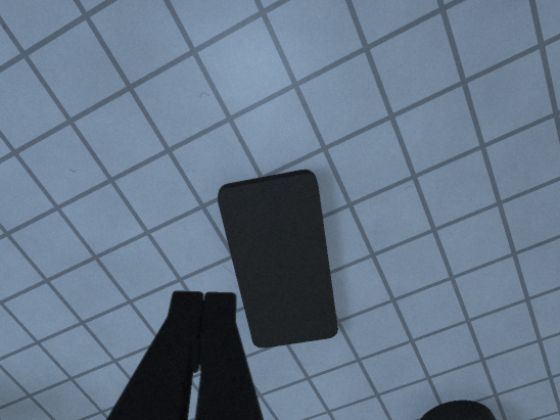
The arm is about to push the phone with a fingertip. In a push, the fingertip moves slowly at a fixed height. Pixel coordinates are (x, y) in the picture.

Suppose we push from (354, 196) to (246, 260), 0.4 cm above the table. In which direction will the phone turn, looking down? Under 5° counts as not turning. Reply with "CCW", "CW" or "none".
CCW
